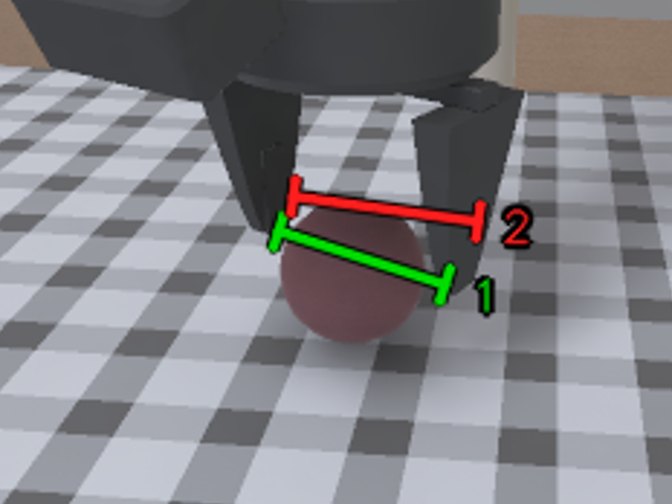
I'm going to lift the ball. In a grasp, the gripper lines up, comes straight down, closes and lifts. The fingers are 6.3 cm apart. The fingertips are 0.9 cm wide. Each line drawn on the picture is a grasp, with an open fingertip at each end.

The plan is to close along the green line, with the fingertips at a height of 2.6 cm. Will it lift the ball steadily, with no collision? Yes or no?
Yes
